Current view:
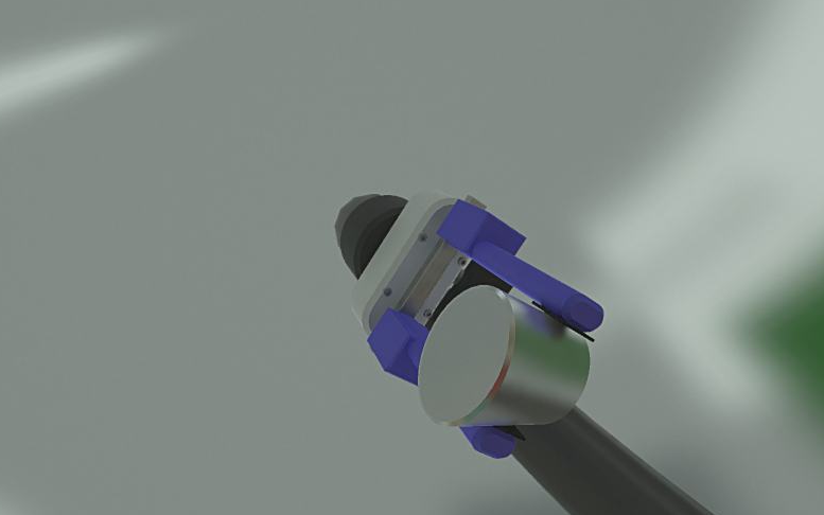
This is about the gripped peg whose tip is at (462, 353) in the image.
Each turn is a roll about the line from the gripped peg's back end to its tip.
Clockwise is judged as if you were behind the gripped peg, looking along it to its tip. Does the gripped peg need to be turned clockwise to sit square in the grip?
No
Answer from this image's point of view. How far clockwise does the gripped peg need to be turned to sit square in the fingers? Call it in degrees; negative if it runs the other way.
+9
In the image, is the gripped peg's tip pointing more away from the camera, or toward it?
Toward
